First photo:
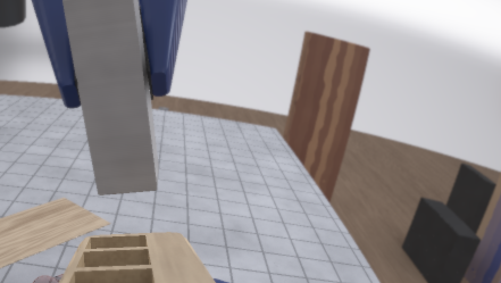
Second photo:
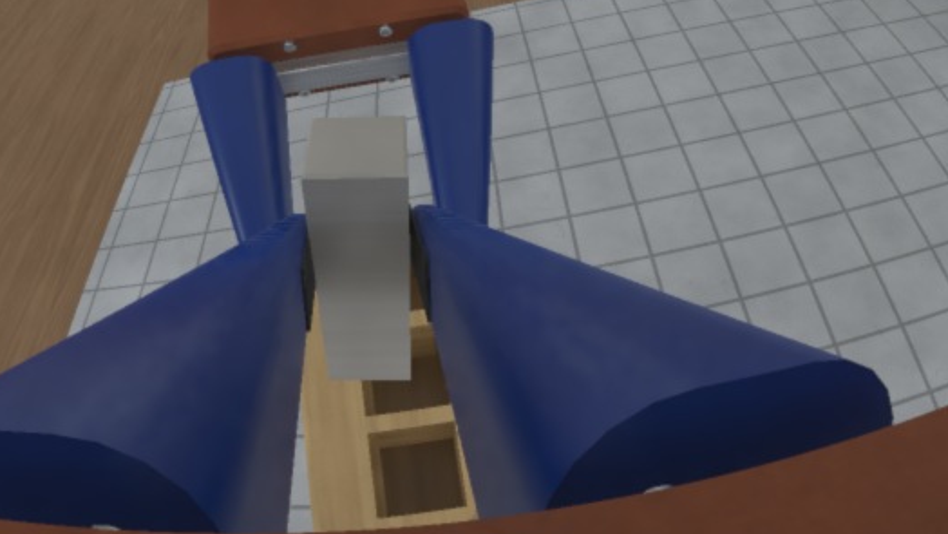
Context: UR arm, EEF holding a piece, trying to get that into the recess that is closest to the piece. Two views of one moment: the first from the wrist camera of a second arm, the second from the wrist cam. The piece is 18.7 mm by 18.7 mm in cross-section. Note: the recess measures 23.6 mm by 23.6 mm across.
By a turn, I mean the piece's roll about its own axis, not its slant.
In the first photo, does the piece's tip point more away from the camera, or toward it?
away

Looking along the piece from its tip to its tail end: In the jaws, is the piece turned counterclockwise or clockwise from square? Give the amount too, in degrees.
4.6° counterclockwise
